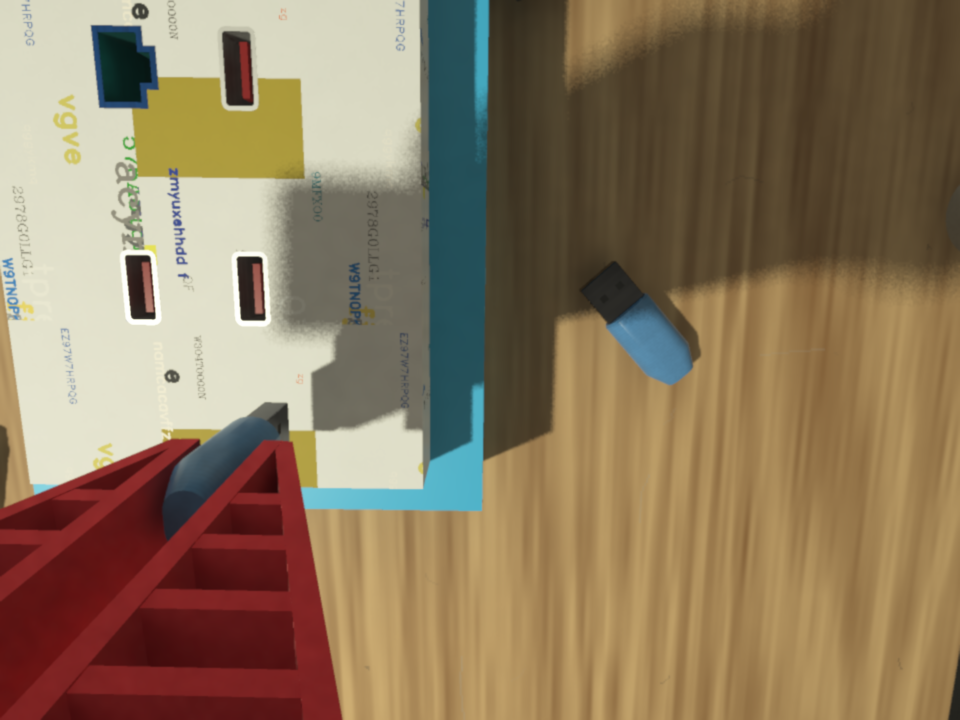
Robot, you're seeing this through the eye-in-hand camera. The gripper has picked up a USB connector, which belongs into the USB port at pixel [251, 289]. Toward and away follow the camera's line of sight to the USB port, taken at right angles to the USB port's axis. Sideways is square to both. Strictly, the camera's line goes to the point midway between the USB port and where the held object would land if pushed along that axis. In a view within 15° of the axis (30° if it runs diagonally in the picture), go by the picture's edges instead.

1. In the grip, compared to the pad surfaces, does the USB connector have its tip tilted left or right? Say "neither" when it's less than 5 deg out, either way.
neither
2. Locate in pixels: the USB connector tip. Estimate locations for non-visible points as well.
[277, 433]
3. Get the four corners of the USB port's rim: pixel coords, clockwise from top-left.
[236, 255], [262, 256], [266, 321], [240, 321]
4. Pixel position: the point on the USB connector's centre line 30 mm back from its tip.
[206, 502]
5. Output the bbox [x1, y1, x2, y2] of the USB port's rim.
[236, 255, 266, 321]
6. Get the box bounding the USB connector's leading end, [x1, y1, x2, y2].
[263, 401, 291, 463]
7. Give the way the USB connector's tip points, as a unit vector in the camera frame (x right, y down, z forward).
[0.00, -0.21, 0.98]
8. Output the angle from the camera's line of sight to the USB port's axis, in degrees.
21 deg
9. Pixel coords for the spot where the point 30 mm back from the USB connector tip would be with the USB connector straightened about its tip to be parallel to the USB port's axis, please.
[205, 499]
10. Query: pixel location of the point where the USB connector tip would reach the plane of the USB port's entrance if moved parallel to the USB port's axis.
[294, 417]
